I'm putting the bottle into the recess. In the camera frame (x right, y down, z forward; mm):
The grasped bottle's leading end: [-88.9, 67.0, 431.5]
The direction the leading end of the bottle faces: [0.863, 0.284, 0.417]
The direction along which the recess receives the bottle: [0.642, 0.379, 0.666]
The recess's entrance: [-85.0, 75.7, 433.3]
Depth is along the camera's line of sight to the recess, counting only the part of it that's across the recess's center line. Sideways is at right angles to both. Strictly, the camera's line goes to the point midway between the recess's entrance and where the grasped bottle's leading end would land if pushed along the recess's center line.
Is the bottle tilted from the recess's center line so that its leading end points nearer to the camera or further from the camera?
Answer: nearer
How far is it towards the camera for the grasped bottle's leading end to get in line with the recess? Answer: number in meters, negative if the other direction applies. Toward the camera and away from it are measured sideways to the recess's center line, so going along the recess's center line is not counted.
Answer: 0.0020
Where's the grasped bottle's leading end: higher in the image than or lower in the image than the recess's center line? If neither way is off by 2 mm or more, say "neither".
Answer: higher
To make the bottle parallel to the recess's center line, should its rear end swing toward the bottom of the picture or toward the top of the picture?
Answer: up
